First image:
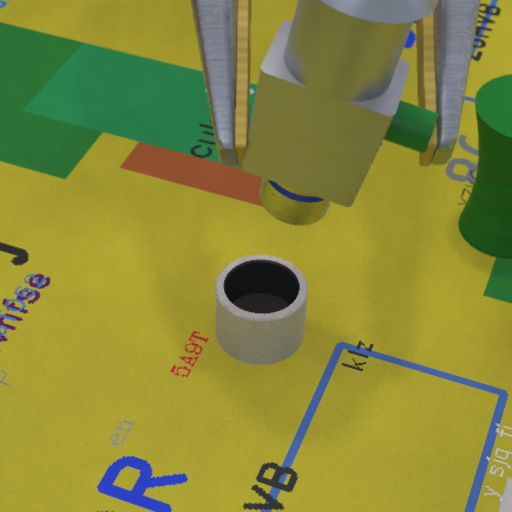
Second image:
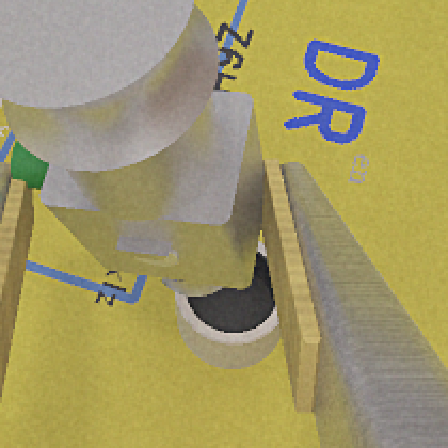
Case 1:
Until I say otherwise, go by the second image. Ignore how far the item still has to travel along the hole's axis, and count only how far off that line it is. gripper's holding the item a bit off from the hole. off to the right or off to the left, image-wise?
to the left
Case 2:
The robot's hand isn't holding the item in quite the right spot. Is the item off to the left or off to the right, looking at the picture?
It's off to the left.
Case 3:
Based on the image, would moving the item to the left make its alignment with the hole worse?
Yes
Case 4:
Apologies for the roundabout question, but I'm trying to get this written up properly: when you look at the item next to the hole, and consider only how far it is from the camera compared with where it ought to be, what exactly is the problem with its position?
It's too close to the camera
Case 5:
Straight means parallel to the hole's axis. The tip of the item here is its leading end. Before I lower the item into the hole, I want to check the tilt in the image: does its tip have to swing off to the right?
No
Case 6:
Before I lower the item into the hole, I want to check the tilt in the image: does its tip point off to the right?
Yes
